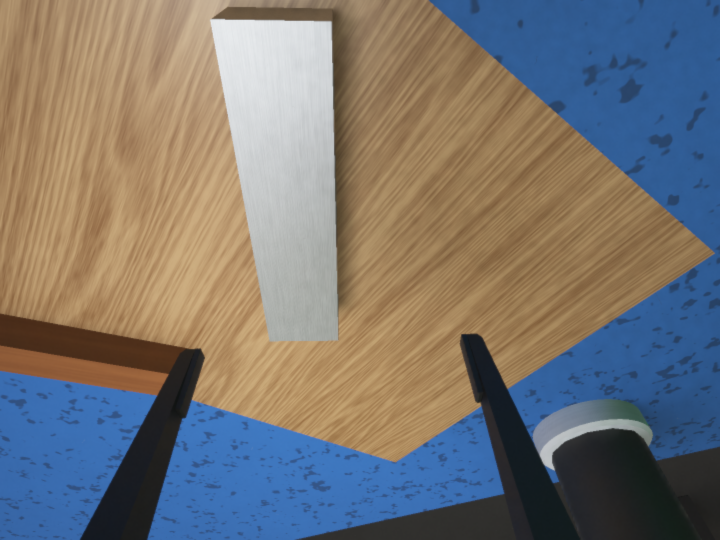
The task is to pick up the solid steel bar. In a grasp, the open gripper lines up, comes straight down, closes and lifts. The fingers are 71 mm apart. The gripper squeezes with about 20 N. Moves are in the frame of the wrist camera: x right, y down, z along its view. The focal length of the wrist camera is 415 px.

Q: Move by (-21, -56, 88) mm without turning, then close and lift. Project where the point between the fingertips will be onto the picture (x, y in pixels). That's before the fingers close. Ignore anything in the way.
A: (300, 198)

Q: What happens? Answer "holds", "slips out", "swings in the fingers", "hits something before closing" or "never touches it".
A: holds
